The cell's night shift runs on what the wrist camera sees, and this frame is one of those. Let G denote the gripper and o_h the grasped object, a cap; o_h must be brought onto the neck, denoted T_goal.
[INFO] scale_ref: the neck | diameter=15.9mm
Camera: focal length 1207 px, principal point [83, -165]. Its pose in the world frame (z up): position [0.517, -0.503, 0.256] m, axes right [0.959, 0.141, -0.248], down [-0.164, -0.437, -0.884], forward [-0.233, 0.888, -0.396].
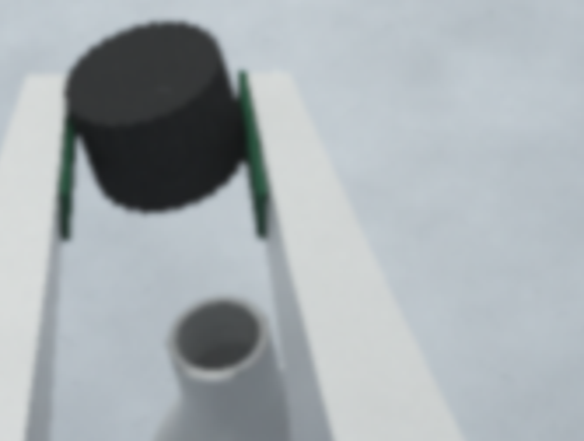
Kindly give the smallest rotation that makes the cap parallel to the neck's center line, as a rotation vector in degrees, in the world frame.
[0, 3, 0]
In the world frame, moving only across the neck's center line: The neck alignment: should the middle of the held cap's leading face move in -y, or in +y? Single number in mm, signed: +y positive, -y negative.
-5.4
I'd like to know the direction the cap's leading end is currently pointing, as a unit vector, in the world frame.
[0.05, 0.01, -1.00]
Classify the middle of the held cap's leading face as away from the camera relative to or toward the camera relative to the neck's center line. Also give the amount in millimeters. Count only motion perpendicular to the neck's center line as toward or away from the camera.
Away, 5.5 mm
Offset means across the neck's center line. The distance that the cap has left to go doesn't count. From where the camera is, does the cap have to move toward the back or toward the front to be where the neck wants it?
front
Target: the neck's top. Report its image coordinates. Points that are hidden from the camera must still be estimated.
[217, 335]
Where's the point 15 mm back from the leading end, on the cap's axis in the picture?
[142, 73]
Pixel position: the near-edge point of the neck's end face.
[229, 377]
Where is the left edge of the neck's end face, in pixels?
[167, 349]
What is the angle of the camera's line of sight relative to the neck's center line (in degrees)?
43°
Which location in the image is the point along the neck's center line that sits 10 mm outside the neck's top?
[203, 286]
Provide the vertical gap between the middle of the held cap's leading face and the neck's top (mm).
29.9 mm
